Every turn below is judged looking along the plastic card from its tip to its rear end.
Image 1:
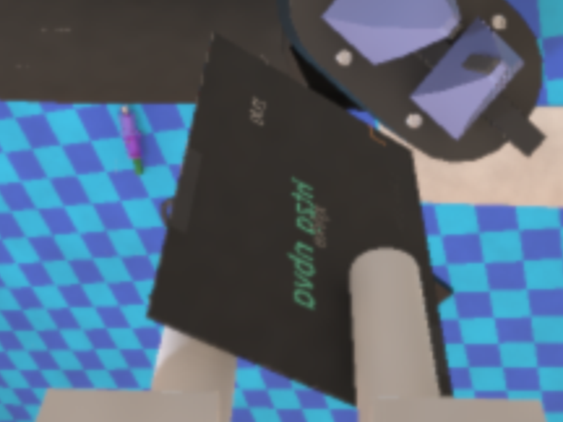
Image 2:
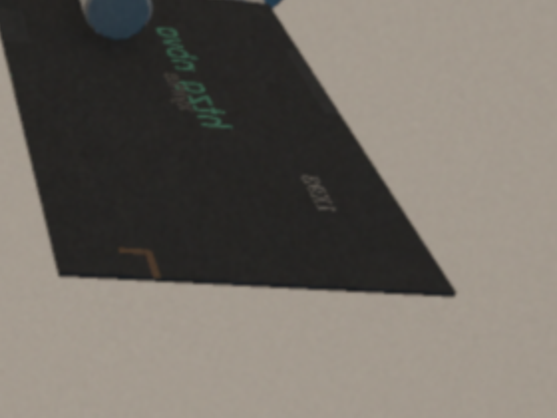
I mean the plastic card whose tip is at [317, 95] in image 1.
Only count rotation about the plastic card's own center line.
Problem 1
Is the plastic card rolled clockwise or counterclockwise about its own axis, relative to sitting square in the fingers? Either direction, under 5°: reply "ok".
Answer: counterclockwise
